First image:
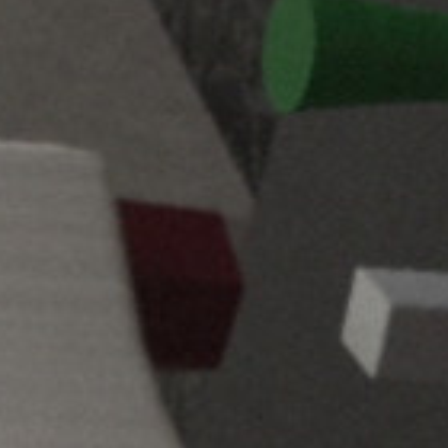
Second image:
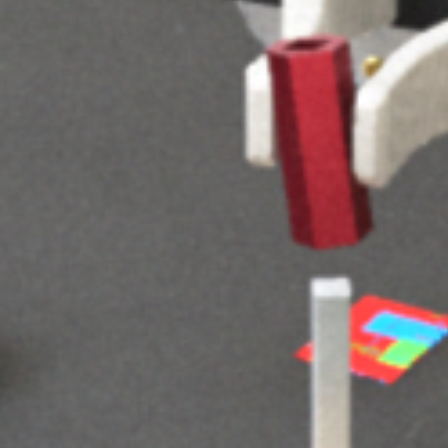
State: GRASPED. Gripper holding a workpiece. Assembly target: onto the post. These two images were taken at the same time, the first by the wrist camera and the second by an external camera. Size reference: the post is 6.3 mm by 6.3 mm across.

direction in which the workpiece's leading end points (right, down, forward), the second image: [0.08, 0.93, 0.35]
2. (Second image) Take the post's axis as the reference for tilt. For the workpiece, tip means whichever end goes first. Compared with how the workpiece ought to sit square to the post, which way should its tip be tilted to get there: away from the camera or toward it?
Away from the camera
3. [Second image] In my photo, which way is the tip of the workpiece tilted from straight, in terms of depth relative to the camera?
Toward the camera
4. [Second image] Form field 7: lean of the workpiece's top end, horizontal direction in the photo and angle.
Left, 7°
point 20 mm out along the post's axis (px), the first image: (99, 303)
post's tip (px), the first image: (365, 321)
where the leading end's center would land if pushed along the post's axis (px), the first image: (348, 304)
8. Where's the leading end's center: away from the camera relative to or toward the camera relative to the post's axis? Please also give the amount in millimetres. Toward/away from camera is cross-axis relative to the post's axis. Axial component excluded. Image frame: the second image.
3.3 mm toward
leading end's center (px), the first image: (199, 294)
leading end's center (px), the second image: (333, 237)
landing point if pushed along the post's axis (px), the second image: (333, 296)
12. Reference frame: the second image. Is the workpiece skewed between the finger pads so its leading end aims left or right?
right
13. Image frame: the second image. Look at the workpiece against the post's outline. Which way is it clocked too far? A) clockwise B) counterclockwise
A
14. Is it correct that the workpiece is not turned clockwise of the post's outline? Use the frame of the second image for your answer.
No
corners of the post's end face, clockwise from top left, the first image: (357, 265), (391, 302), (373, 379), (341, 339)
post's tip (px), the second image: (331, 287)
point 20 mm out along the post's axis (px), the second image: (330, 183)
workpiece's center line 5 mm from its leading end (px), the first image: (139, 286)
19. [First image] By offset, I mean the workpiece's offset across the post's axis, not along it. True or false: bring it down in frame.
True
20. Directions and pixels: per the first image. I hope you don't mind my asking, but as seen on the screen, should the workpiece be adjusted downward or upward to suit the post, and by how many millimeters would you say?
Downward, 1.2 mm
